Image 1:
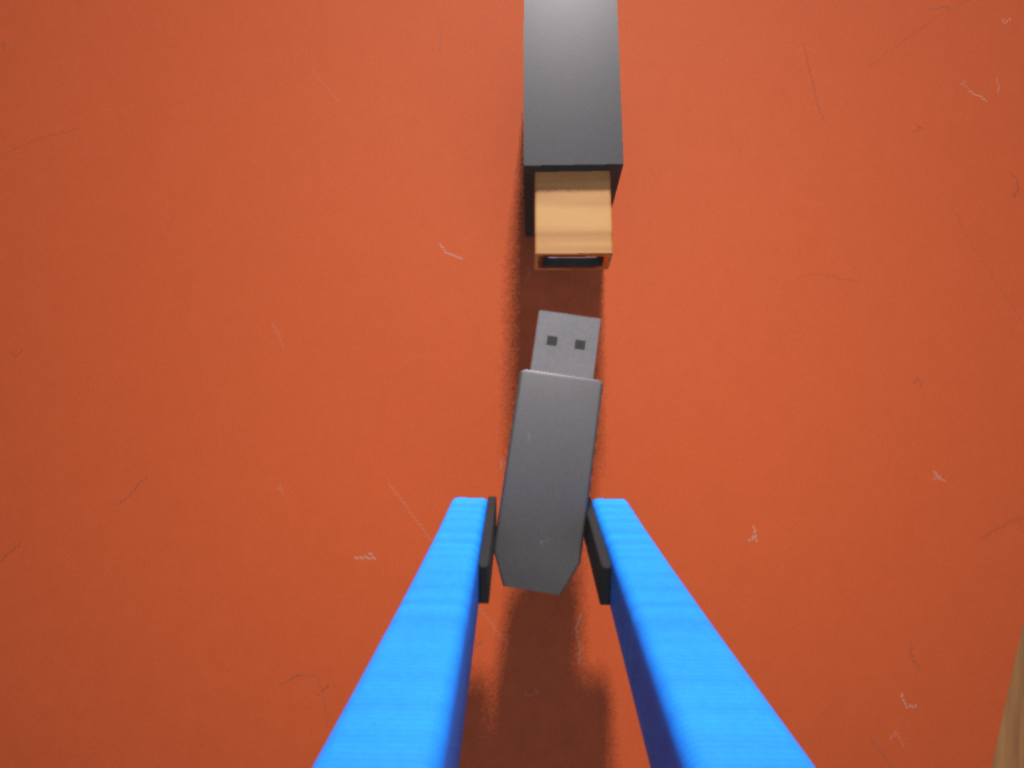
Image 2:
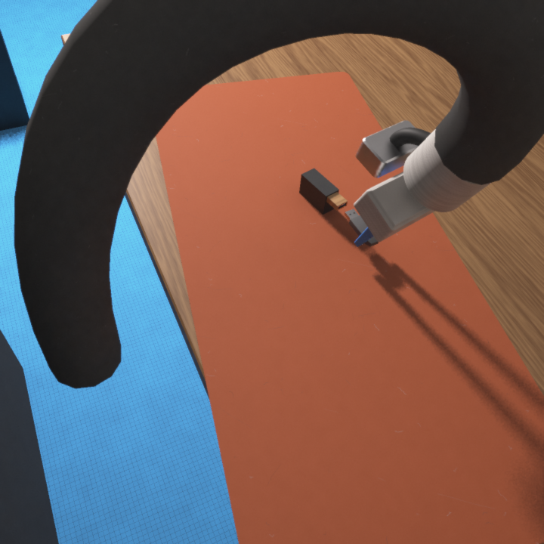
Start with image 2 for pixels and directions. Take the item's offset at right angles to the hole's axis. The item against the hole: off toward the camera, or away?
toward the camera

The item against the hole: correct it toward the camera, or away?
away

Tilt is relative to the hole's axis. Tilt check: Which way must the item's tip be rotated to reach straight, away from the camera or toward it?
The tip must be rotated 2° toward the camera.

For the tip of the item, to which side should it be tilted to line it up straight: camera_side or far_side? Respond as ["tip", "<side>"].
["tip", "camera_side"]

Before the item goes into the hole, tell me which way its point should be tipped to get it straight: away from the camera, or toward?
Toward

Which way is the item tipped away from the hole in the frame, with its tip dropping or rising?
rising

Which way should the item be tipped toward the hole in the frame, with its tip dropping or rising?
dropping
